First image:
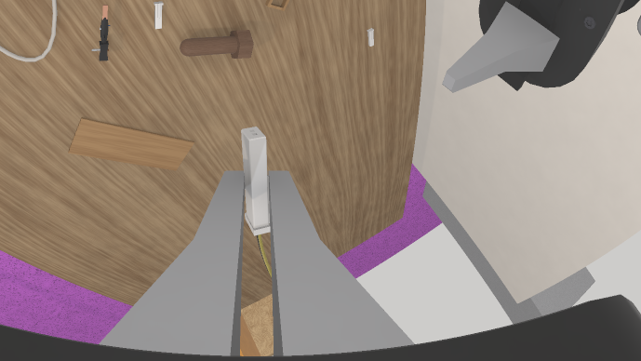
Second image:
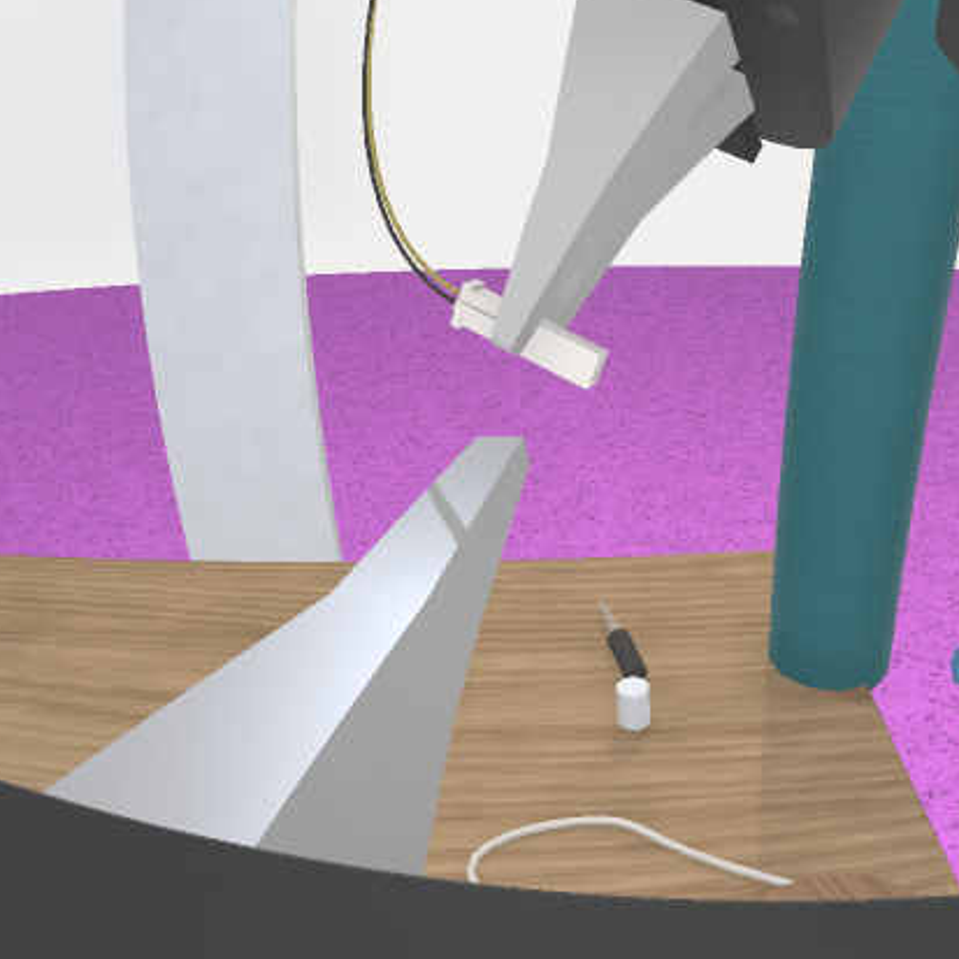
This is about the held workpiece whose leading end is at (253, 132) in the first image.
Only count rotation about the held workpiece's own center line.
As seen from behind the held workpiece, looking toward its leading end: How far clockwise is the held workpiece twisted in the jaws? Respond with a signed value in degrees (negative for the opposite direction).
19
